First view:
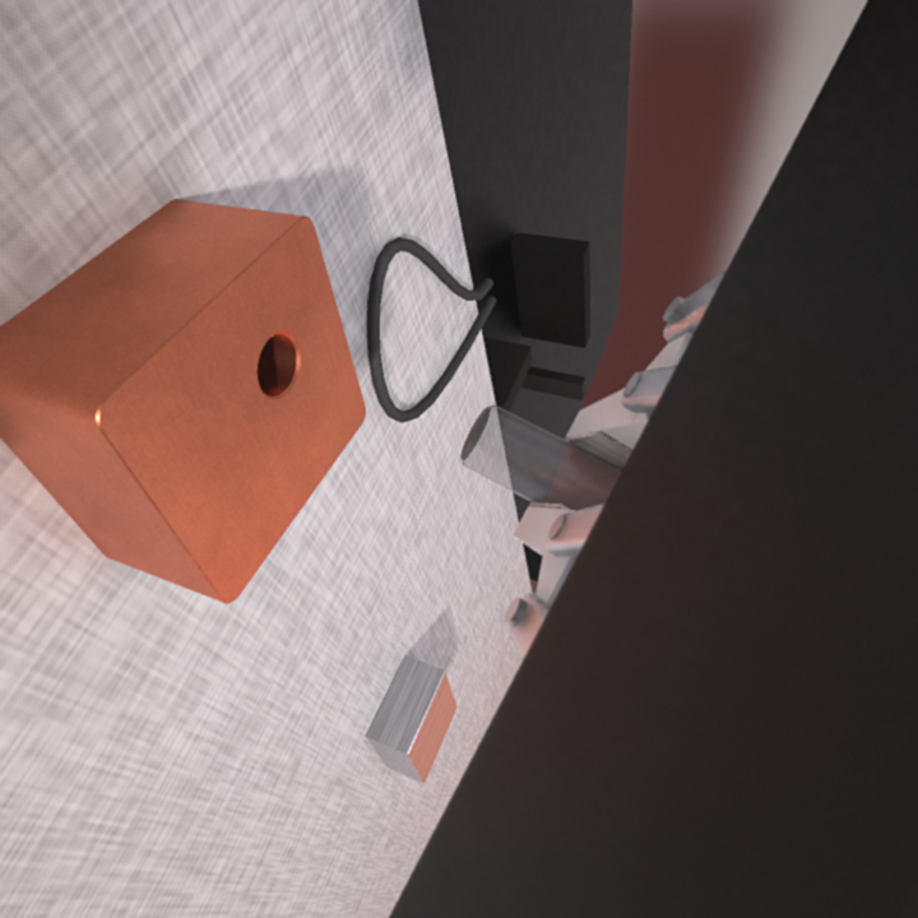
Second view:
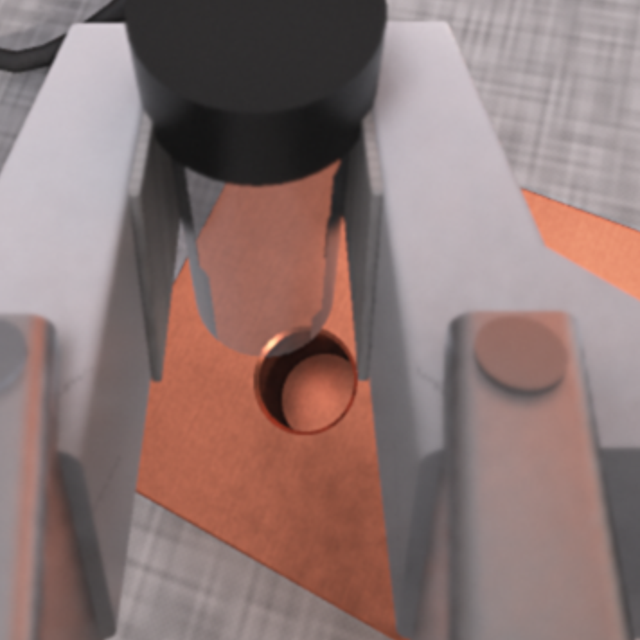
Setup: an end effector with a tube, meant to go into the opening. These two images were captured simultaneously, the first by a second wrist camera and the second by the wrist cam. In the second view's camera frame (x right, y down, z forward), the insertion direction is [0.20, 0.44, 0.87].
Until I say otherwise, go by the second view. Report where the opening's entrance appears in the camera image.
x=304, y=379
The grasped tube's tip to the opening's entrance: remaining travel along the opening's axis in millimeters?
55.2 mm
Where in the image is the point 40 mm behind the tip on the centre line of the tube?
x=257, y=69
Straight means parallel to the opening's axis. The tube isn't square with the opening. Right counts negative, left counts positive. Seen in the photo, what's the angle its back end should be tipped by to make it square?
11°
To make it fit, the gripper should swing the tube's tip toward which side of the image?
Right
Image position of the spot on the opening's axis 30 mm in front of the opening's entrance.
x=266, y=341
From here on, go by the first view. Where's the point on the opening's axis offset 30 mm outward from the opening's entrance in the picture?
x=384, y=389
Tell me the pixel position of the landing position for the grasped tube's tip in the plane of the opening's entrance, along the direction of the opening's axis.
x=272, y=384
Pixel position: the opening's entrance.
x=279, y=366
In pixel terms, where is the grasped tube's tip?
x=475, y=433
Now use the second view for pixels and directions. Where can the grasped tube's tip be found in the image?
x=264, y=292
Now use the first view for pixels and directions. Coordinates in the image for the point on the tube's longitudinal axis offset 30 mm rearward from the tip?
x=599, y=496
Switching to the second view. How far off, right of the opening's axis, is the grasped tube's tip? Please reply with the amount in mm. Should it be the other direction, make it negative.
5.2
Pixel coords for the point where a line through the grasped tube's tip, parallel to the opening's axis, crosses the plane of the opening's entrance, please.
x=336, y=377
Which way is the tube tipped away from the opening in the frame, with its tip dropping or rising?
dropping
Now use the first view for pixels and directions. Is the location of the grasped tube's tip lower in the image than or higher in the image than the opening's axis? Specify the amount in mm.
lower, 5.0 mm
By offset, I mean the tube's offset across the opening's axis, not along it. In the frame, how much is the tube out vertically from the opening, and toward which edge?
5.0 mm, toward the bottom edge
